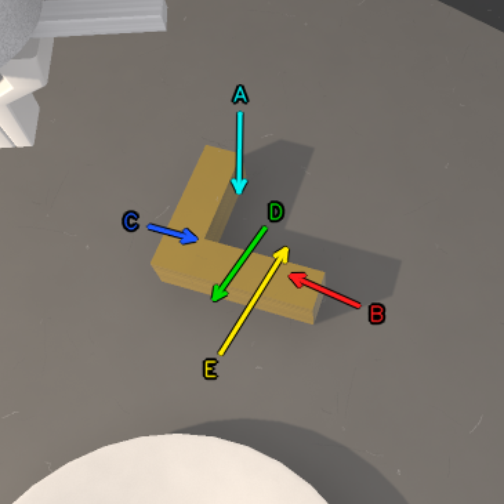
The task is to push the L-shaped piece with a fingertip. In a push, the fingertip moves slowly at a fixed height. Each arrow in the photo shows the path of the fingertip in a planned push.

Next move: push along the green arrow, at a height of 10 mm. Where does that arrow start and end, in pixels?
From (264, 228) to (214, 298)

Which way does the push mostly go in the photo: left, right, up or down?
down

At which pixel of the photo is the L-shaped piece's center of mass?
(227, 246)

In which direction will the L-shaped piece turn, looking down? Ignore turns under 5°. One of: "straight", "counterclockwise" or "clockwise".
clockwise
